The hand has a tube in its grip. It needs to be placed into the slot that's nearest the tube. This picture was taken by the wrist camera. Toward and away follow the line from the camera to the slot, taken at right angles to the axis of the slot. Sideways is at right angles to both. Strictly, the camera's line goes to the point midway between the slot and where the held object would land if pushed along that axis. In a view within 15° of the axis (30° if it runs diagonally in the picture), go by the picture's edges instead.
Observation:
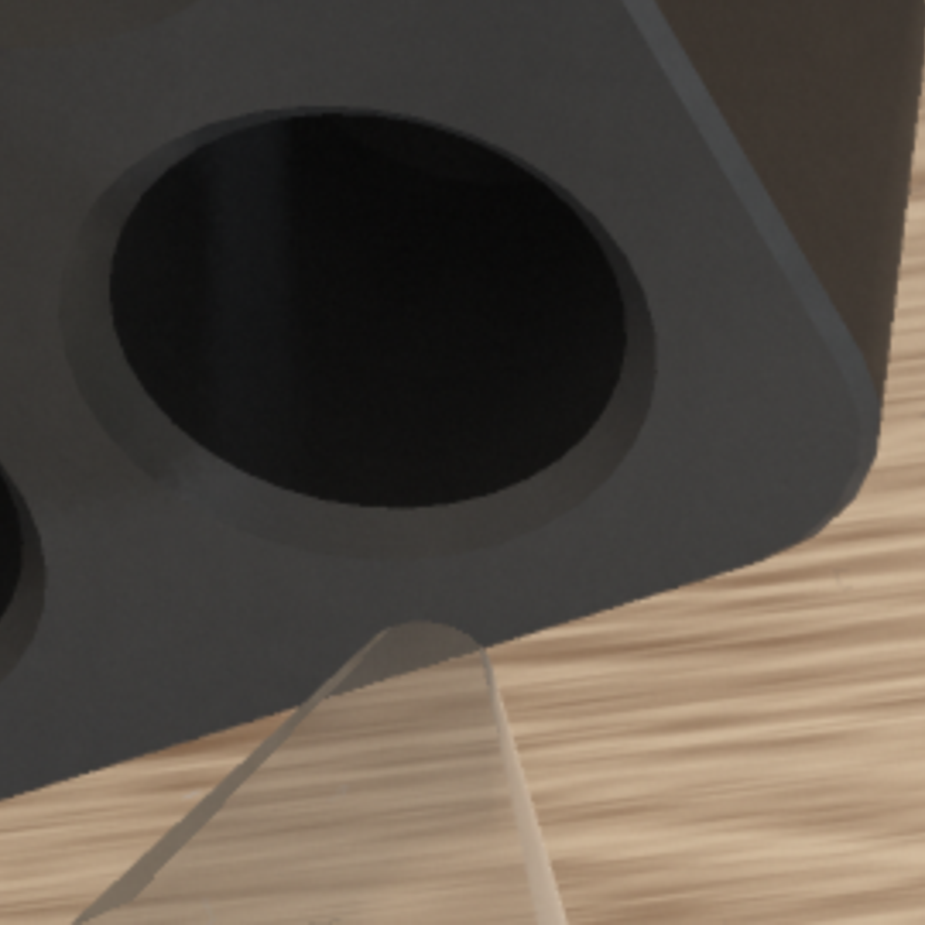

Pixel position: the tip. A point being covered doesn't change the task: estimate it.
(426, 671)

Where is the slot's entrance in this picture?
(360, 344)

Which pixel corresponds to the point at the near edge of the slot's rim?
(421, 149)

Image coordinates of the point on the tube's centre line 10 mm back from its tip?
(380, 828)

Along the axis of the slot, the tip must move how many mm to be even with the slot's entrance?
13 mm

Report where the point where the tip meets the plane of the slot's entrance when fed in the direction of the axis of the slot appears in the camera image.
(481, 485)

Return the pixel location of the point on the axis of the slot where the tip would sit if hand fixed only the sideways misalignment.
(293, 524)

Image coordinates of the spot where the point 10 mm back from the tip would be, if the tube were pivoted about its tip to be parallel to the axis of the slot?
(378, 833)

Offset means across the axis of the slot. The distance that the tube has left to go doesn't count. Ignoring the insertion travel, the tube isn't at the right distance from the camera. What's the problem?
It's too far from the camera.

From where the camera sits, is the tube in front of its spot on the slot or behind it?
behind

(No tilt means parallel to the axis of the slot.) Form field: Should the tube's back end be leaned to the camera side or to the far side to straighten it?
The back end should be leaned 2° to the far side.

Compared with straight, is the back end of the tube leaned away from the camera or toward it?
Toward the camera
